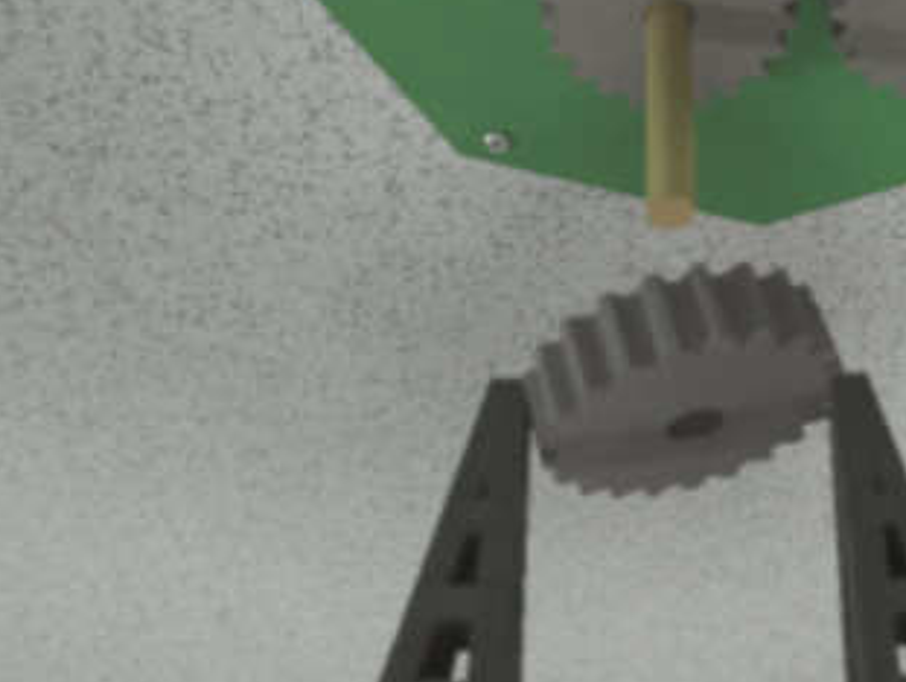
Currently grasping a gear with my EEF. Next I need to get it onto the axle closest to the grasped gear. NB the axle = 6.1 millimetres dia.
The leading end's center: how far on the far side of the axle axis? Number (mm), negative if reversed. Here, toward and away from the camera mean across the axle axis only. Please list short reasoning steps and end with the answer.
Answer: Leading end at (674, 357), axle at (671, 213)
Gap along the axis ≈ 19.0 mm
Pushed straight on, it lands at (672, 226)
Its miss has a component of 12.6 px farther from the camera
Scale that way ≈ 5.25 px/mm
Offset = 12.6 / 5.25 = 2.4 mm
=> 2.4
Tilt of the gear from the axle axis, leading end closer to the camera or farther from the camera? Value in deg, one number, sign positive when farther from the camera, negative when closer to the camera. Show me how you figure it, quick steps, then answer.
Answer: If it were straight, the gear would be seen about 58° from end-on
It's seen about 60° from end-on
Its back end leans 60 - 58 = 2° farther from the camera, so its leading end points closer to the camera
=> -2
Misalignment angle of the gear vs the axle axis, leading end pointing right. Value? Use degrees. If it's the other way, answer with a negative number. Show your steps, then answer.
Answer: Leading end at (674, 357)
10 mm back along its center line: (697, 432)
If it were straight, that would be at (674, 434)
The difference has a component of 23.1 px right
At about 9.0 px/mm, that's 23.1 / 9.0 = 2.6 mm
Its back end leans asin(2.6 / 10) = 15° that way, so its leading end points left
=> -15
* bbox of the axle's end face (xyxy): [646, 197, 695, 229]
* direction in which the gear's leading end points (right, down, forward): [-0.27, -0.86, 0.43]
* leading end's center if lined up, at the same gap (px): (672, 346)
